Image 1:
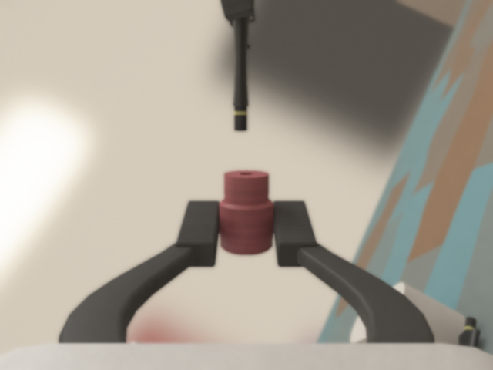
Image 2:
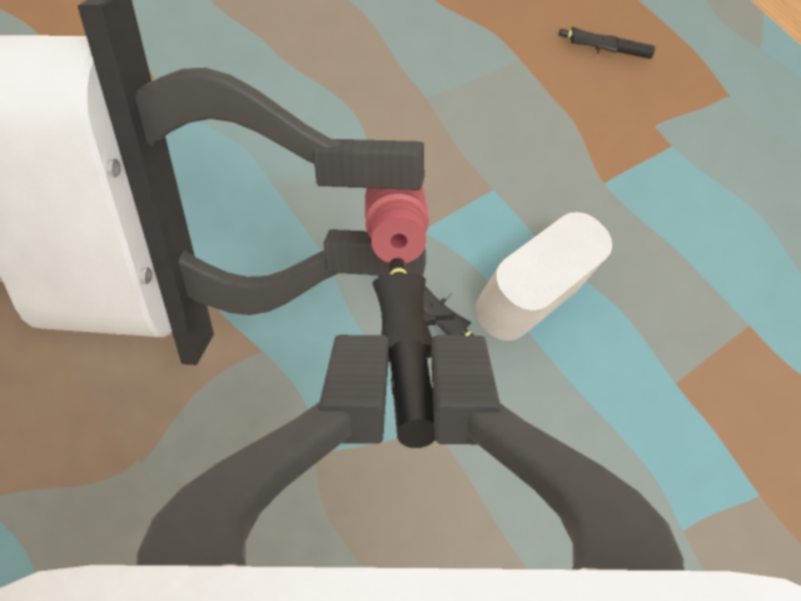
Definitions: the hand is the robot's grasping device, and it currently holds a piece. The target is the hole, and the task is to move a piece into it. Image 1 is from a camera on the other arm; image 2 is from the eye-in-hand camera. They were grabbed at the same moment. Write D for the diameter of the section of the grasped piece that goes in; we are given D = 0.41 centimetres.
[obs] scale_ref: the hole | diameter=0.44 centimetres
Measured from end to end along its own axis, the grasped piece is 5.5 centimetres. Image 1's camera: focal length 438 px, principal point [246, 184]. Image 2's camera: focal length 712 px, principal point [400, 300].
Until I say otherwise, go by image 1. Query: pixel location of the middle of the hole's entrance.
[246, 173]

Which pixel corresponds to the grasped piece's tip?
[240, 130]

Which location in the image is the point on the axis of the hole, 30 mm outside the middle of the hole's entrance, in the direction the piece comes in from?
[246, 74]

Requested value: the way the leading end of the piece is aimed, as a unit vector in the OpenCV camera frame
[-0.01, 0.98, 0.17]

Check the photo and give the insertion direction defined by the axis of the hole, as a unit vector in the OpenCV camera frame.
[0.00, 0.98, 0.19]

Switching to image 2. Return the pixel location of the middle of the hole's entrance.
[399, 241]

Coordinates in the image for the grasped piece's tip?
[397, 264]

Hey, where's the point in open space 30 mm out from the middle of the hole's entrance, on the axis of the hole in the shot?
[405, 311]

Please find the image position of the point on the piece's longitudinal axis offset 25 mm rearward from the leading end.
[405, 329]

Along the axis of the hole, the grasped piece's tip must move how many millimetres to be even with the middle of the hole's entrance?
13.3 mm

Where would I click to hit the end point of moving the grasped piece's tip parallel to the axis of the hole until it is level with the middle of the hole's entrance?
[394, 235]

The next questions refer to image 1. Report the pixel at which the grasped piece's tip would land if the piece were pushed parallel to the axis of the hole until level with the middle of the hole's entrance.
[240, 174]

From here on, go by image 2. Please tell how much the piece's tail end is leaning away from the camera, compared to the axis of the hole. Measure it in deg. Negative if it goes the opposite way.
0

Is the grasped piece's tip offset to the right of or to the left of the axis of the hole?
left

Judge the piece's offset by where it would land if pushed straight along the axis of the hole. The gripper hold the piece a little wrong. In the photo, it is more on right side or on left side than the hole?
Left side

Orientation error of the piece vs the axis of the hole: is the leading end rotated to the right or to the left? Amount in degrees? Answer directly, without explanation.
1° left

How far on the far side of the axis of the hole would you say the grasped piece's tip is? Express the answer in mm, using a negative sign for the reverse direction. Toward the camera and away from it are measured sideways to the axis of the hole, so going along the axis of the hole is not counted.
-1.8

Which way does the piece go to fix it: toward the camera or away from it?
Away from the camera, 1.8 mm.
